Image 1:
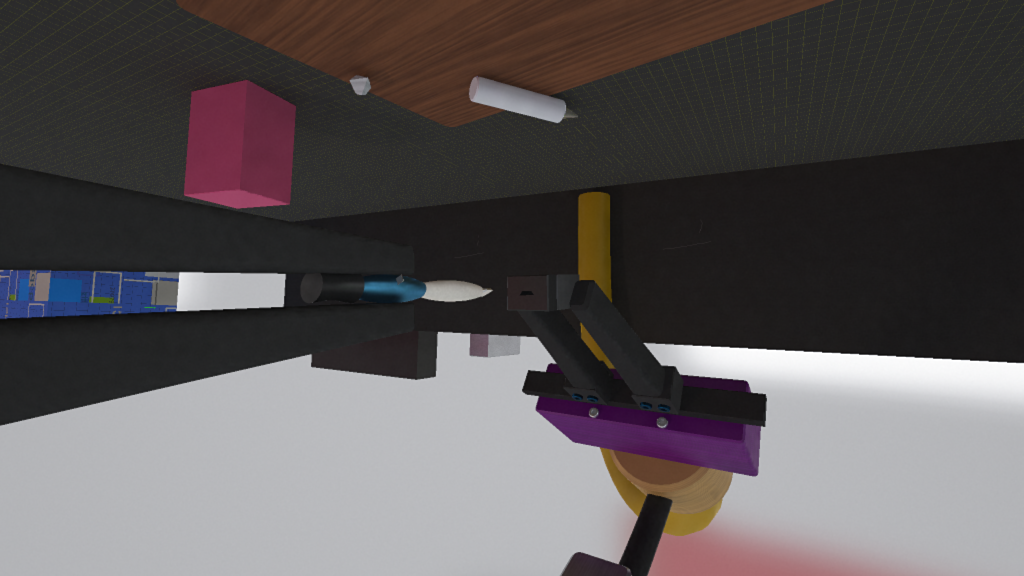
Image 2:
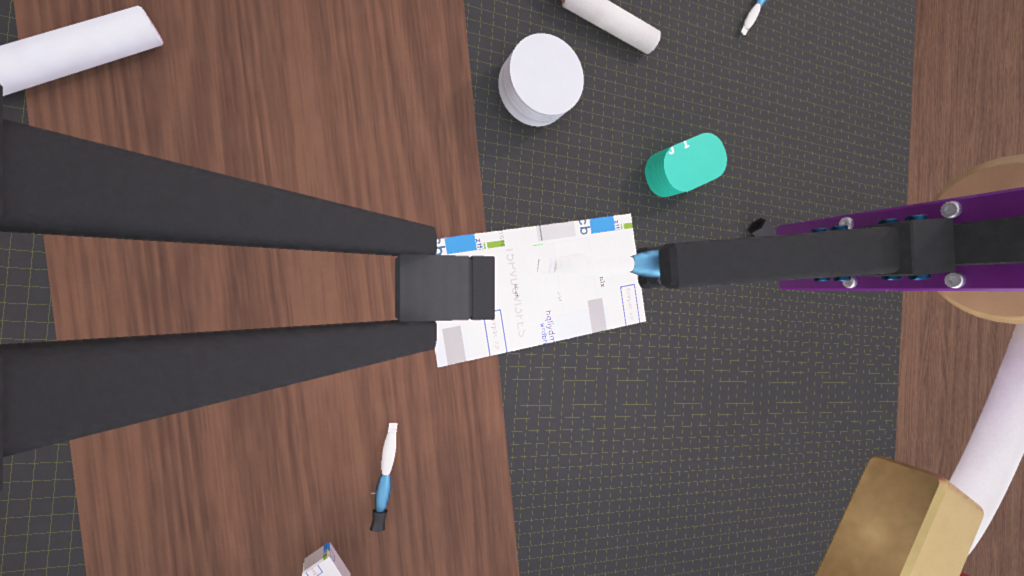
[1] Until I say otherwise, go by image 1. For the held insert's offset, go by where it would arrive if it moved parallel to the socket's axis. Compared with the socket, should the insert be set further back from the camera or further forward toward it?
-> Further forward
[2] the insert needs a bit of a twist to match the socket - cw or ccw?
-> cw
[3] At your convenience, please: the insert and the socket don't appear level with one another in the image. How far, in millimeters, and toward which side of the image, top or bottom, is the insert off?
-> Toward the top, 1 mm
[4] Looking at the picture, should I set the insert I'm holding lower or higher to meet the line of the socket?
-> lower
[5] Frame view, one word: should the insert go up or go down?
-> down
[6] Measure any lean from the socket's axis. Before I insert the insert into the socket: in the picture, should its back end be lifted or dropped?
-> Dropped
